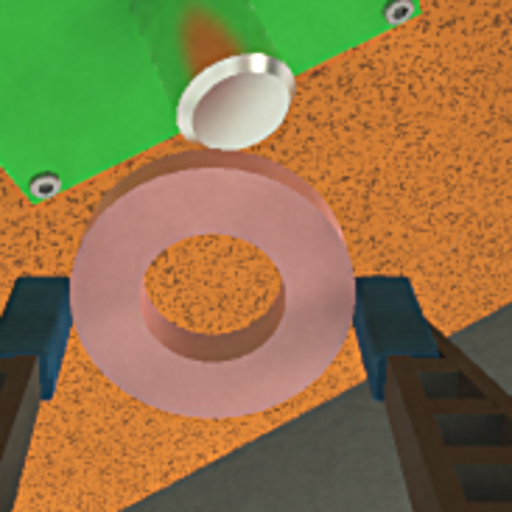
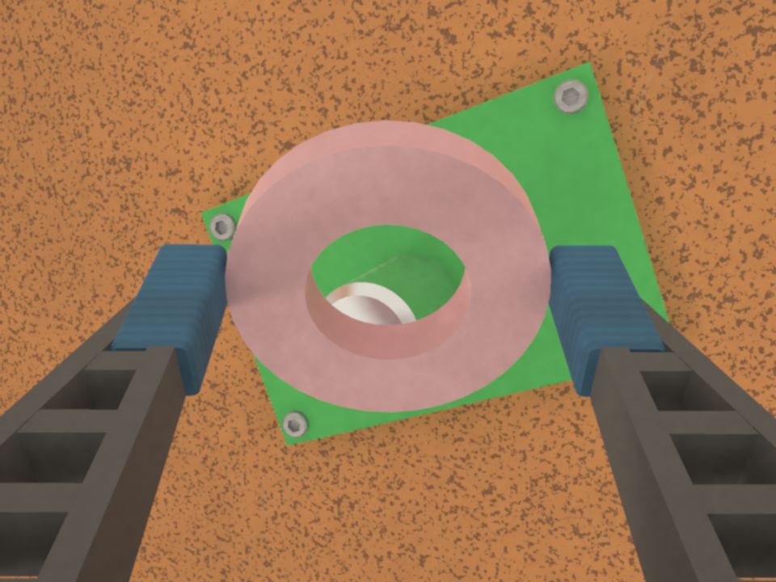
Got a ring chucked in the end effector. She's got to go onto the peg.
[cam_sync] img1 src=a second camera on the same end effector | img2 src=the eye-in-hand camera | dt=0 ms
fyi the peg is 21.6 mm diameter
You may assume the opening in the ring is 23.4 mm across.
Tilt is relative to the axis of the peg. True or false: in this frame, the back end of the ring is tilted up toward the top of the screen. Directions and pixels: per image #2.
False
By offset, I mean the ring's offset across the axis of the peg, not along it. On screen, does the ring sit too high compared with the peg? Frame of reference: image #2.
Yes
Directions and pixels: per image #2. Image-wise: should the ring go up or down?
Down
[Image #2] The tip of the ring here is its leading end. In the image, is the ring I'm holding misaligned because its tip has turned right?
No
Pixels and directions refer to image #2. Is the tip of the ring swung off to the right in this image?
No.
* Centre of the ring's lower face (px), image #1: (212, 274)
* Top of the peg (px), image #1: (241, 112)
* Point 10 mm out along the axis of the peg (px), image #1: (260, 151)
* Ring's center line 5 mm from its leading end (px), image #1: (212, 289)
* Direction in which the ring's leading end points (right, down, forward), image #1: [0.00, -0.35, 0.94]
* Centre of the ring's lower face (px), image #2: (388, 264)
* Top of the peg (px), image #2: (361, 341)
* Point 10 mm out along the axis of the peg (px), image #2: (341, 357)
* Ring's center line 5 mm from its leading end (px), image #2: (388, 283)
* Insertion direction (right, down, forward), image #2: [0.30, -0.20, 0.93]
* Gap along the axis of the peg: 18.0 mm
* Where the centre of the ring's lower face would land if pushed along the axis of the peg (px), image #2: (419, 246)
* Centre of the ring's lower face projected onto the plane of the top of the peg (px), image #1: (182, 198)
